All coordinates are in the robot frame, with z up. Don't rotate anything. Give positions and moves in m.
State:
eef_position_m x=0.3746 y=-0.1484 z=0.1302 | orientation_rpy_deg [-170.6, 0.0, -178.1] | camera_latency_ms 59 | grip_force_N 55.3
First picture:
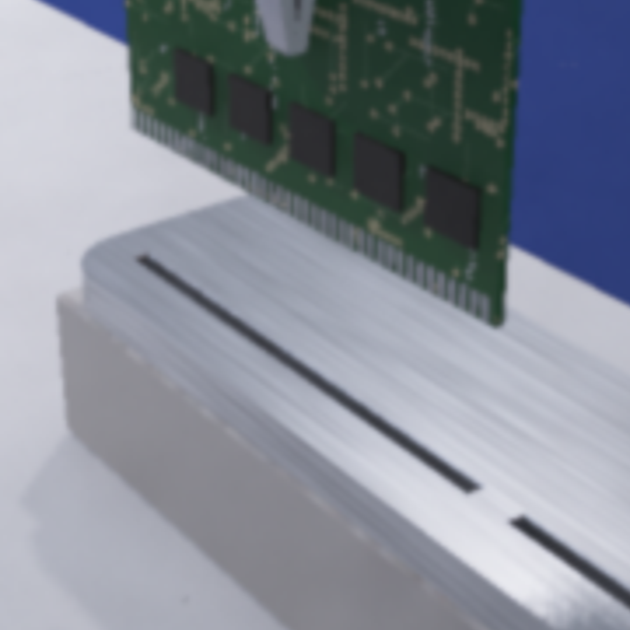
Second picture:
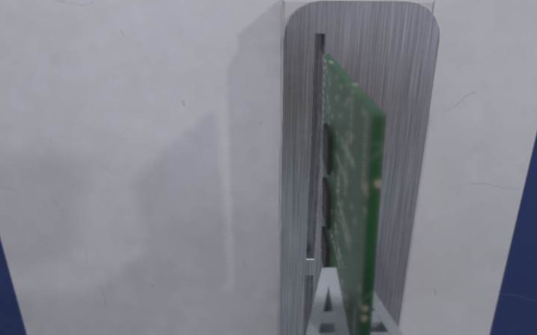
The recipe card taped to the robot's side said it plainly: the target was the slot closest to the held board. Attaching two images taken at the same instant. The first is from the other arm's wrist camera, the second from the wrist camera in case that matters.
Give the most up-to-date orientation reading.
[-170.6, 0.0, -178.1]

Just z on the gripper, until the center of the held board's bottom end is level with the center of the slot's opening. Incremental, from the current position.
x=0.0000 y=0.0000 z=-0.0244
